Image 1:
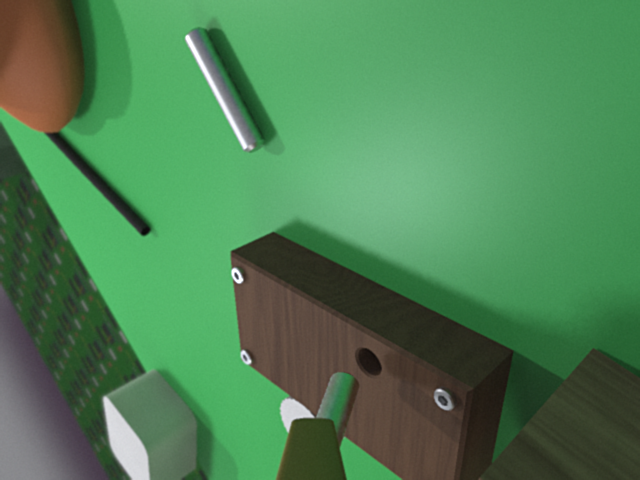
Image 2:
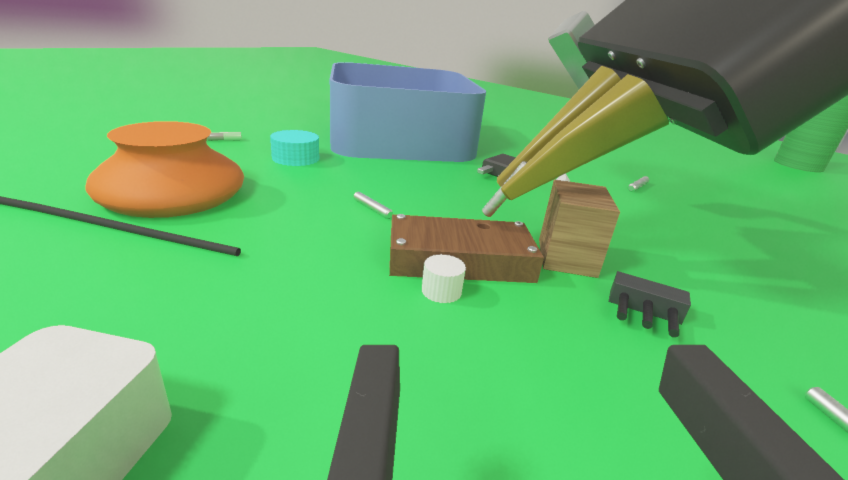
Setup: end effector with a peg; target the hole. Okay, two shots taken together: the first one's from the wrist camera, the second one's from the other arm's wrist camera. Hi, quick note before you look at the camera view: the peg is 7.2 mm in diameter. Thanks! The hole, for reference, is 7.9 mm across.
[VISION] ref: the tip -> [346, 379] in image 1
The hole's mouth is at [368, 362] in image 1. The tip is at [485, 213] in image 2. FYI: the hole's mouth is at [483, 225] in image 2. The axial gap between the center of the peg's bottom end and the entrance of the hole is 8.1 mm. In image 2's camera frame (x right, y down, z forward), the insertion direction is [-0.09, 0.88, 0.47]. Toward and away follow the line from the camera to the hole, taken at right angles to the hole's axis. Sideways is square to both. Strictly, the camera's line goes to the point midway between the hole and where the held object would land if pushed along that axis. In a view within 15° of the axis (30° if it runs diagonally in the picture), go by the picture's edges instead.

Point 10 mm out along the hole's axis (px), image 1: [341, 383]
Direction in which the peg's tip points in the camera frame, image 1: [0.30, -0.60, 0.74]
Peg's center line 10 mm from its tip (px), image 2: [496, 202]
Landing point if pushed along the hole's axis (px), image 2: [483, 225]
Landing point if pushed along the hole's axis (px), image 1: [368, 362]
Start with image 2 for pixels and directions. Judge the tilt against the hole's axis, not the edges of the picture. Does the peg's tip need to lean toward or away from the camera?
It needs to lean toward the camera.
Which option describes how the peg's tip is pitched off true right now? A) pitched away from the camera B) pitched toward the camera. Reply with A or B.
A
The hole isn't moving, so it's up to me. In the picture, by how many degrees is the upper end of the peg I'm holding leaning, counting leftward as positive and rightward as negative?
-28°
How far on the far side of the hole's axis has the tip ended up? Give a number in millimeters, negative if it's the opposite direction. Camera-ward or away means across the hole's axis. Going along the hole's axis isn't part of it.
0.0
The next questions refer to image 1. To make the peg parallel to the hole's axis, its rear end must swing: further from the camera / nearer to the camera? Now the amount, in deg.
Further, 9 degrees
